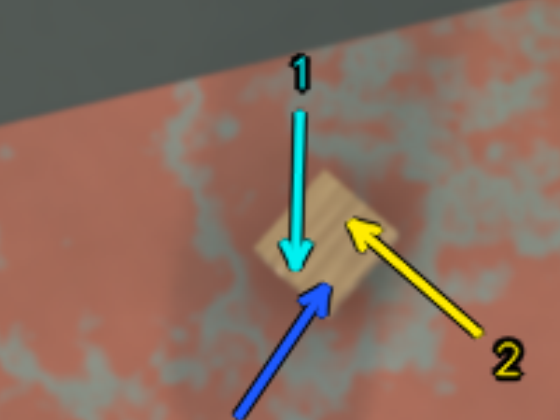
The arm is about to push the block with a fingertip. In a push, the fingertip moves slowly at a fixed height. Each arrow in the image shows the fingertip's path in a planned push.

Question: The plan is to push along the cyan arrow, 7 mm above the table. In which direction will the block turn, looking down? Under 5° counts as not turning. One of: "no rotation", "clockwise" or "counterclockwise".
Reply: counterclockwise

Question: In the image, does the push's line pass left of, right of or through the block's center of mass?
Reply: Left of it

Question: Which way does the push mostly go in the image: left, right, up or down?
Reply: down

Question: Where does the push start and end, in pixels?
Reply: From [299, 114] to [295, 266]
